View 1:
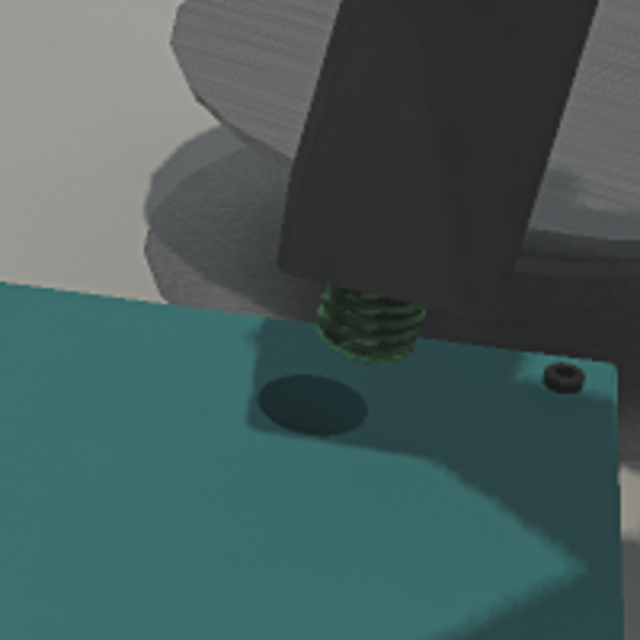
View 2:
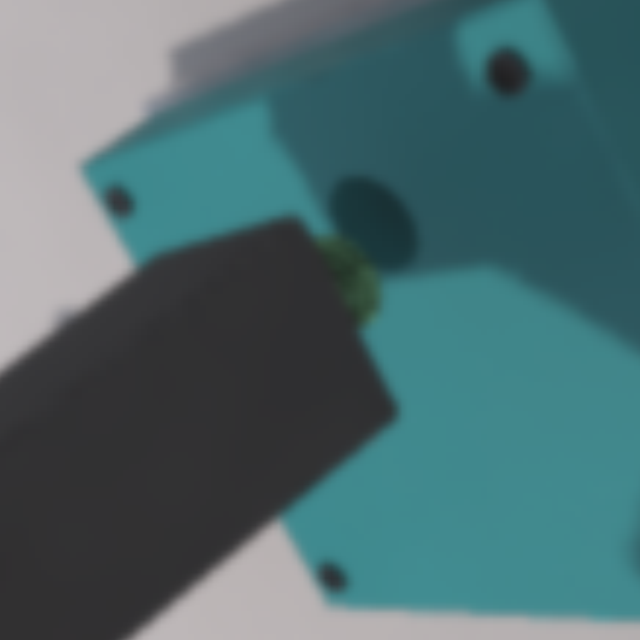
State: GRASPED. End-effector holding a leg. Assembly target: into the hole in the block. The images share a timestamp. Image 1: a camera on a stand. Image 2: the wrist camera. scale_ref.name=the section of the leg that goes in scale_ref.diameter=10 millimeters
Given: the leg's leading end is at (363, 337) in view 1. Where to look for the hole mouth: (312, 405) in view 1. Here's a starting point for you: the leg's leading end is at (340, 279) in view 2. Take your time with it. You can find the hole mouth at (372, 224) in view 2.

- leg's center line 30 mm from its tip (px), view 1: (449, 55)
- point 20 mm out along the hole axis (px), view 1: (344, 226)
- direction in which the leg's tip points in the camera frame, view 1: [-0.15, 0.76, 0.63]
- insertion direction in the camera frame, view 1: [-0.05, 0.77, 0.64]
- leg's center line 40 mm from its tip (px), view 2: (51, 507)
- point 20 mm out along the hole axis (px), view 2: (231, 332)
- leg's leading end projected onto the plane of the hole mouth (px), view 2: (404, 229)
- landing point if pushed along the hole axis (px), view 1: (348, 417)
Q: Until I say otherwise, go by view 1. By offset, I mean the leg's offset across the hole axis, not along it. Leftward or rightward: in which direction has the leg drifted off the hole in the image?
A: Rightward
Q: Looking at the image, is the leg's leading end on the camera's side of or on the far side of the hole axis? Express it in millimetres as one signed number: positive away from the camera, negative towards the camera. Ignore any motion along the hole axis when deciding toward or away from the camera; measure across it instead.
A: -1.1
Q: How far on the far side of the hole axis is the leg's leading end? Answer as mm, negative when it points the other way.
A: -1.1
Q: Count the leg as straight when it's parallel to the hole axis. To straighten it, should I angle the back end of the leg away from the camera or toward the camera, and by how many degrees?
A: Toward the camera, 2 degrees
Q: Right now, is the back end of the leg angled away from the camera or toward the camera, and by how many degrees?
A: Away from the camera, 2 degrees
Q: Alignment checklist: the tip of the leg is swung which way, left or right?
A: left
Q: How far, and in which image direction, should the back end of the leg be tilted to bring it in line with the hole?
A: 6° to the left
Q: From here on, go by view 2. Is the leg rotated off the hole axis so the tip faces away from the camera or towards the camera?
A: away
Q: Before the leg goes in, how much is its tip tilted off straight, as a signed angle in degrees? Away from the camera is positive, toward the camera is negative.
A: +6°
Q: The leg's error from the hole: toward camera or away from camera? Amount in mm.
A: Toward camera, 3.0 mm.
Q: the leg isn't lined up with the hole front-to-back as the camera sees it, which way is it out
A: forward, toward the camera
